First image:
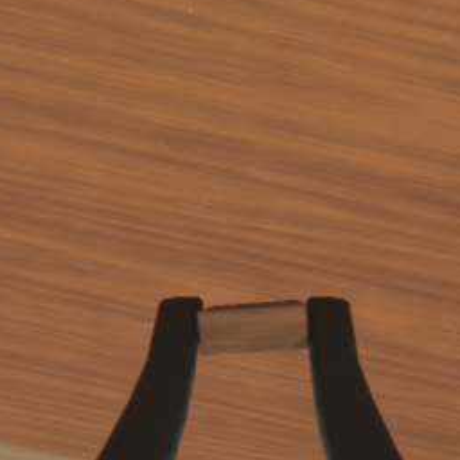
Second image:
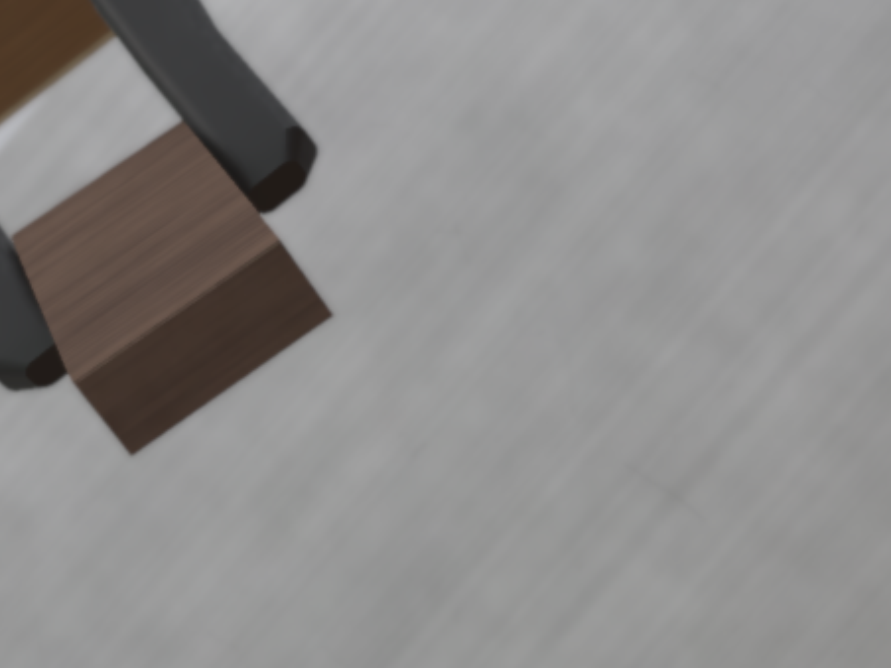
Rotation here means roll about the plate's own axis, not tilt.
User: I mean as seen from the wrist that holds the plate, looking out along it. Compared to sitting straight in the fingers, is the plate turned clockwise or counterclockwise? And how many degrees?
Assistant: counterclockwise, 4°
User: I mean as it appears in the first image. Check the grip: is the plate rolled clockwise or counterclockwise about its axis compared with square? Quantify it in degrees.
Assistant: counterclockwise, 4°
